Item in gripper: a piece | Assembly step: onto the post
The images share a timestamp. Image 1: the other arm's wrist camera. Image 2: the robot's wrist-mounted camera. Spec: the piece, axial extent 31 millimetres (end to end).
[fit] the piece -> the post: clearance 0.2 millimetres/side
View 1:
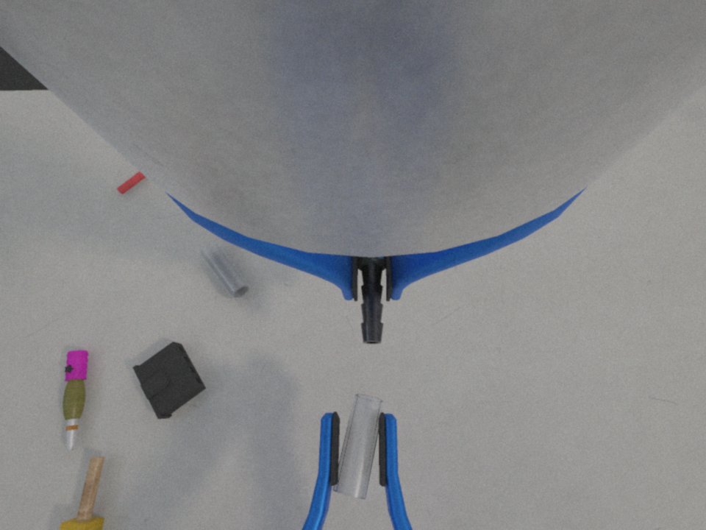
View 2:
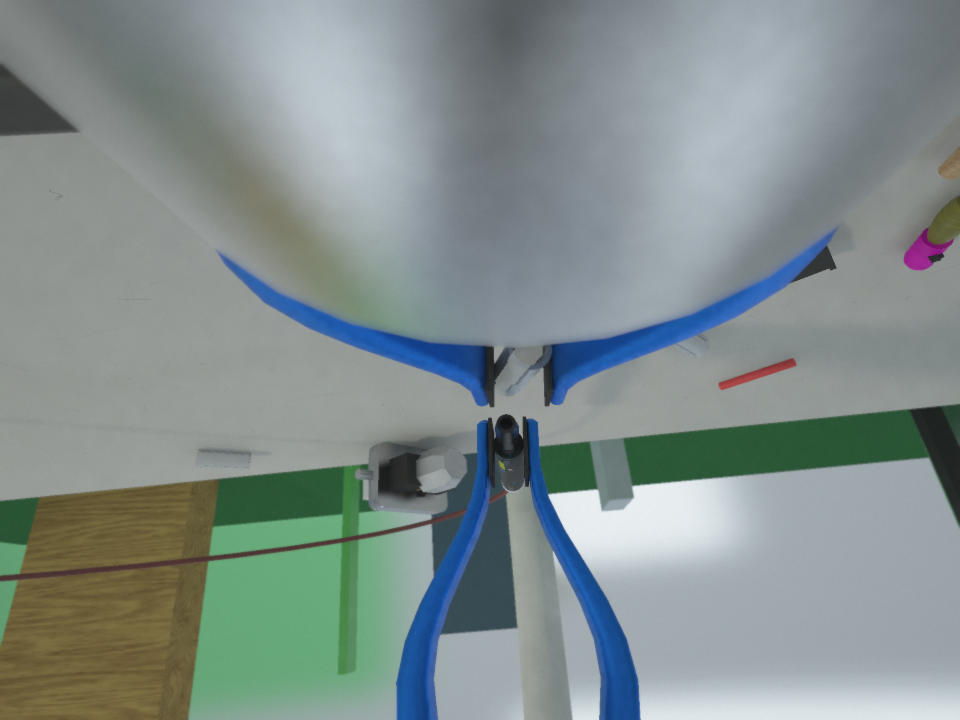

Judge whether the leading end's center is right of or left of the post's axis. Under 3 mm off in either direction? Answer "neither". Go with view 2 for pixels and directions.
neither
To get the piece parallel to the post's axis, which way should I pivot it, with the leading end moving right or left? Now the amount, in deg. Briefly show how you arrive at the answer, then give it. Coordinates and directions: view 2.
Leading end at (506, 378)
30 mm back along its center line: (529, 349)
If it were straight, that would be at (503, 337)
The difference has a component of 25.0 px right
At about 4.06 px/mm, that's 25.0 / 4.06 = 6.2 mm
Its tail end leans asin(6.2 / 30) = 12° that way, so its leading end points left
Answer: 12° right
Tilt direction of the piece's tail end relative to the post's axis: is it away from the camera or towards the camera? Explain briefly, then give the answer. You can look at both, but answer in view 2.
Leading end at (506, 378)
30 mm back along its center line: (529, 349)
If it were straight, that would be at (503, 337)
The difference has a component of 13.1 px towards the camera
At about 3.71 px/mm, that's 13.1 / 3.71 = 3.5 mm
Its tail end leans asin(3.5 / 30) = 7° that way, so its leading end points away from the camera
Answer: Towards
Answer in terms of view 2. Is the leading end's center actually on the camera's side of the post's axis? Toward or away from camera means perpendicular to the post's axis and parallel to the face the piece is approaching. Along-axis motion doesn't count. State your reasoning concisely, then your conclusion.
View 2: leading end at (506, 378), post at (506, 423)
View 1: leading end at (369, 398), post at (372, 342)
Let g be the gap along the axis, d the offset away from view 2's camera, and s the offset to the right in view 2
s ≈ 1.6 mm
In view 2 it looks 13.2 mm out along the axis: 0.26 g + 0.96 d - 0.02 s = 13.2
In view 1 it looks 19.5 mm out along the axis: 0.98 g + 0.18 d + 0.01 s = 19.5
Solving: g = 18.3 mm, d = 8.8 mm
Answer: No
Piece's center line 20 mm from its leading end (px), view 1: (356, 458)
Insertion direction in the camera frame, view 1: [0.01, -0.93, 0.36]
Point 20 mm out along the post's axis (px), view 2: (504, 405)
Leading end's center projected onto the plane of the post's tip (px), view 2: (508, 397)
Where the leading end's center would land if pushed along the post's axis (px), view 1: (369, 346)
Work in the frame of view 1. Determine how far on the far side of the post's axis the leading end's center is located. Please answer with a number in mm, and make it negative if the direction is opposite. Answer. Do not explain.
8.9
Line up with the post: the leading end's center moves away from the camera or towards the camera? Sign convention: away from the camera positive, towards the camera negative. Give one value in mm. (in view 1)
-8.9
